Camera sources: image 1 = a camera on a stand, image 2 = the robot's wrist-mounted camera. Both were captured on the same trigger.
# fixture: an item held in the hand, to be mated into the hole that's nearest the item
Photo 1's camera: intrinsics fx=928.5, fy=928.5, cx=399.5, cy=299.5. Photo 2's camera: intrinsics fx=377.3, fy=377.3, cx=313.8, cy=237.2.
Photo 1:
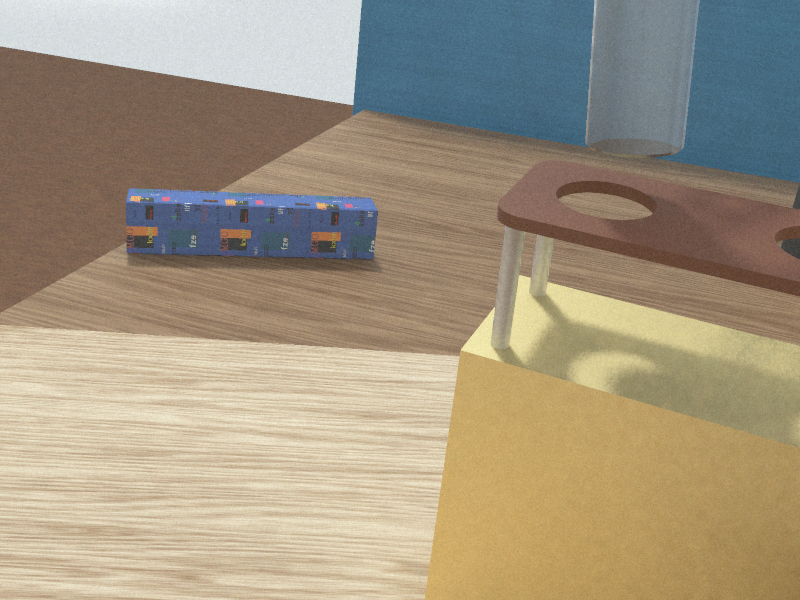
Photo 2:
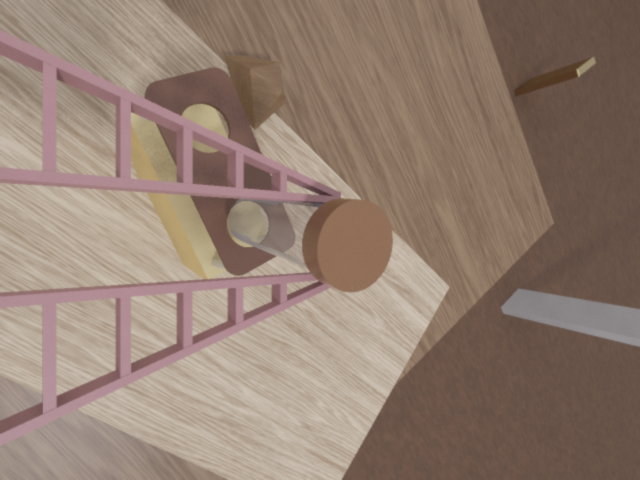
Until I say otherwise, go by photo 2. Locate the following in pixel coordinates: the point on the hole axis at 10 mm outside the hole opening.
[257, 223]

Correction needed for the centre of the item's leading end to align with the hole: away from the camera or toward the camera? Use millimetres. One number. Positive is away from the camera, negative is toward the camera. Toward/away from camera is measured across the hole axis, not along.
4.8

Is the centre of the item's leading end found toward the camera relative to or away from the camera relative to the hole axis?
Toward

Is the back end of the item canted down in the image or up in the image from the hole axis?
Down

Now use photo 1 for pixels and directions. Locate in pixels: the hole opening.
[606, 199]

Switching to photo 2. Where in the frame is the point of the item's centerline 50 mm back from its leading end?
[298, 231]

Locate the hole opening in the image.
[249, 223]

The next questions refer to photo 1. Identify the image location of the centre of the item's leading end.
[633, 147]

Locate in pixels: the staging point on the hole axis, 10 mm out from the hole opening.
[613, 161]

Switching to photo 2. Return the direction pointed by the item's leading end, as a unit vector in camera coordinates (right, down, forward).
[-0.51, -0.13, 0.85]

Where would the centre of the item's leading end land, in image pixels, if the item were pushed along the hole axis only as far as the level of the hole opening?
[240, 220]

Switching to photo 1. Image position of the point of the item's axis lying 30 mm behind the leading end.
[644, 21]

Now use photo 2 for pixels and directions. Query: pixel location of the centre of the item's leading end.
[250, 219]

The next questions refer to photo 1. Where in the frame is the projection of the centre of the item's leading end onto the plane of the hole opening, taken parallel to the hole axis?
[624, 197]

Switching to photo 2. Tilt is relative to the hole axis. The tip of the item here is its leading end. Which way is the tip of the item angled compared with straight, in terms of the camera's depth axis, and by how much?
Away from the camera, 1.8°

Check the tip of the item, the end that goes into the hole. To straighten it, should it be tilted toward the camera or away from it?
Toward the camera

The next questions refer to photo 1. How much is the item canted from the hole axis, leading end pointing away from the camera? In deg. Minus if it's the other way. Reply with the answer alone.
-5.3
